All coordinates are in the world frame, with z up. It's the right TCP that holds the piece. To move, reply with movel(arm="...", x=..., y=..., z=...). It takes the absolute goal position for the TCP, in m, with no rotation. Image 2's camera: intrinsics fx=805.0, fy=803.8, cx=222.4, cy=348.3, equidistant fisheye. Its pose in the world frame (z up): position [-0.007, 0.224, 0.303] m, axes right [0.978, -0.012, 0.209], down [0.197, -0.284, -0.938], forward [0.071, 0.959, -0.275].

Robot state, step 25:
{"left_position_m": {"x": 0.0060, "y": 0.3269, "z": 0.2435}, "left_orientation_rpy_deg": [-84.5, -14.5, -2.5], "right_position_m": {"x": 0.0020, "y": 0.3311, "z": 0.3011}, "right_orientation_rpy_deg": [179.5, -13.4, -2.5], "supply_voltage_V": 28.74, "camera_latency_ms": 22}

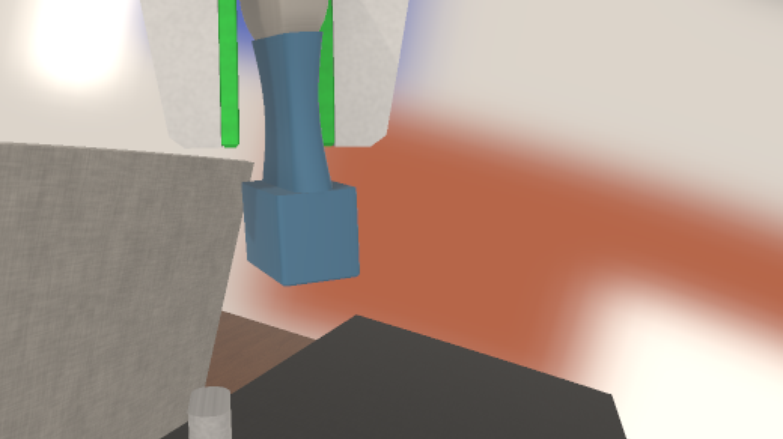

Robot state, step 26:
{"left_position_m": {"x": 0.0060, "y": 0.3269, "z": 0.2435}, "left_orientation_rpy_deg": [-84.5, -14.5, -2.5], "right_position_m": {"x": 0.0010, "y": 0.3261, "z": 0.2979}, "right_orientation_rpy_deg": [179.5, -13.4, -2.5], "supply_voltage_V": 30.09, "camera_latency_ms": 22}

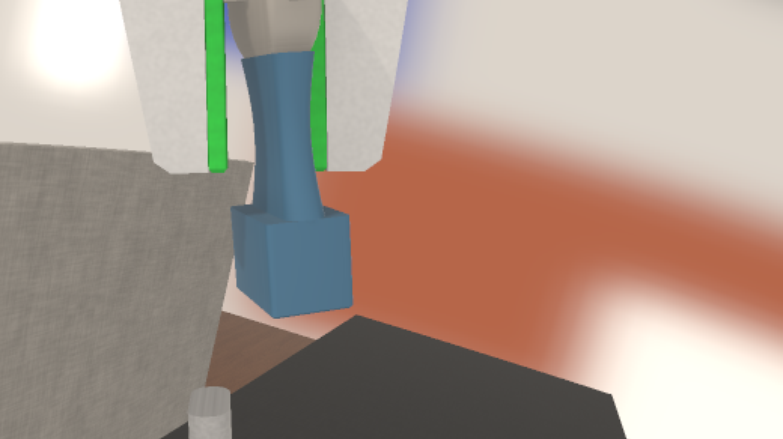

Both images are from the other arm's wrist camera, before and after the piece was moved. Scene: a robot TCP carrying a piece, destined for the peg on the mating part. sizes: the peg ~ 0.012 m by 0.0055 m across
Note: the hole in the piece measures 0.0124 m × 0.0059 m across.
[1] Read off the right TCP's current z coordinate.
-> 0.2979
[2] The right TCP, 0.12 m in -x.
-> movel(arm="right", x=-0.1190, y=0.3261, z=0.2979)
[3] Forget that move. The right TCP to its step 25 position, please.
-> movel(arm="right", x=0.0020, y=0.3311, z=0.3011)
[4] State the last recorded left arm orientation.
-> [-84.5, -14.5, -2.5]
